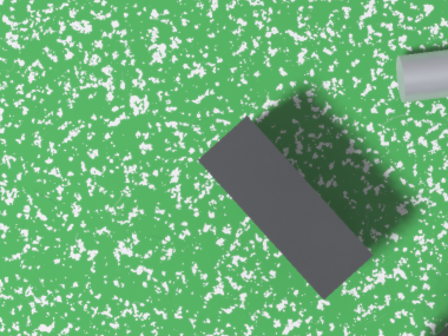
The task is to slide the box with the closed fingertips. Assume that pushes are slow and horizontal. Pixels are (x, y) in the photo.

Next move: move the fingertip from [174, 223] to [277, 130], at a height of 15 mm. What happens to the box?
It slides, and turns clockwise by about 50° (seen from above).
